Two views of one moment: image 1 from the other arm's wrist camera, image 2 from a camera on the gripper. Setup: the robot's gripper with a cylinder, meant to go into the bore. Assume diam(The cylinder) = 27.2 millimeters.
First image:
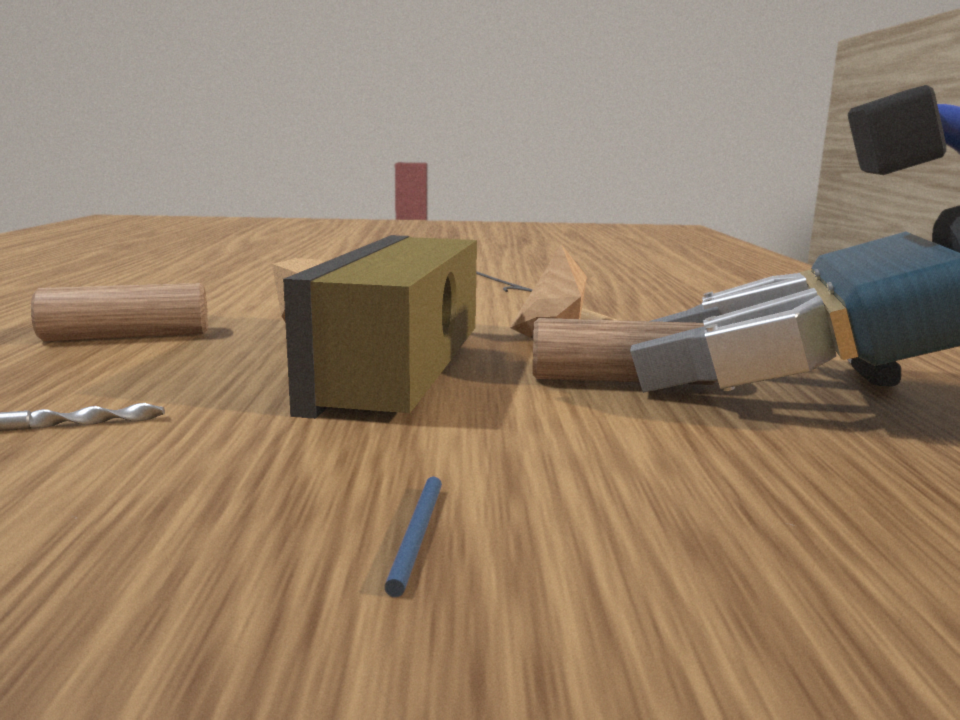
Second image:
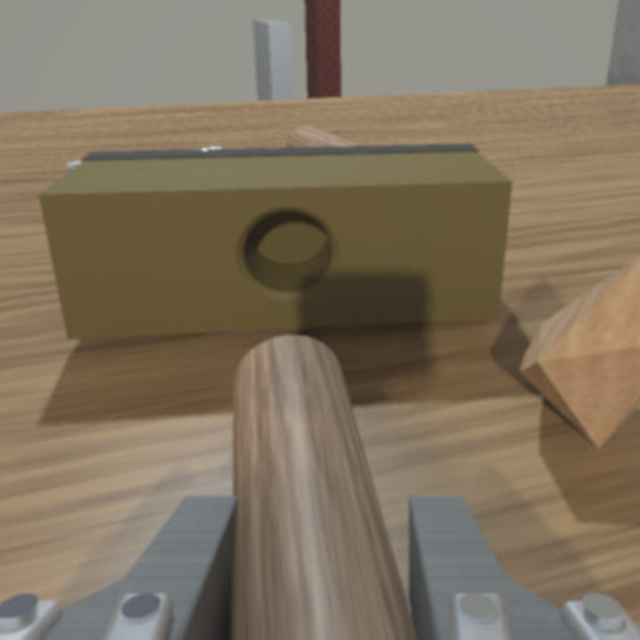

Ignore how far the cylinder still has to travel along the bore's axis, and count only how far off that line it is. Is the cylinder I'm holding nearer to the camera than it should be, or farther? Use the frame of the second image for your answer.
It's farther than it should be.
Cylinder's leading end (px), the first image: (533, 348)
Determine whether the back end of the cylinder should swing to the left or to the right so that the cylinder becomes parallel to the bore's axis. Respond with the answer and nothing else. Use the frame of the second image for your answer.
Left
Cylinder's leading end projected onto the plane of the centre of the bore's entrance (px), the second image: (289, 303)
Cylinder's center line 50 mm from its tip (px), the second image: (311, 549)
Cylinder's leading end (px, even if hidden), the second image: (287, 377)
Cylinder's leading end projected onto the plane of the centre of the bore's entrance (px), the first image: (449, 343)
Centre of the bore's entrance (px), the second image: (288, 255)
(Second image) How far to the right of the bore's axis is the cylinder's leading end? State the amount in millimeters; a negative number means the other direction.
+1
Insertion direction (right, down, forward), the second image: [-0.09, -0.35, 0.93]
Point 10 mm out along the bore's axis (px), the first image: (471, 308)
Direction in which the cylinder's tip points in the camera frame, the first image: [-1.00, -0.03, 0.07]
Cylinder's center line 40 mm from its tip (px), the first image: (623, 351)
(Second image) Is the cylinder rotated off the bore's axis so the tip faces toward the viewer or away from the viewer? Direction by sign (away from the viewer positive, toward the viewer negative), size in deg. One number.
+1
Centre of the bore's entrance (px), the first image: (449, 307)
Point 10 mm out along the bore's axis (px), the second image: (287, 269)
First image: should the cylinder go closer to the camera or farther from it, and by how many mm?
closer to the camera, 4 mm
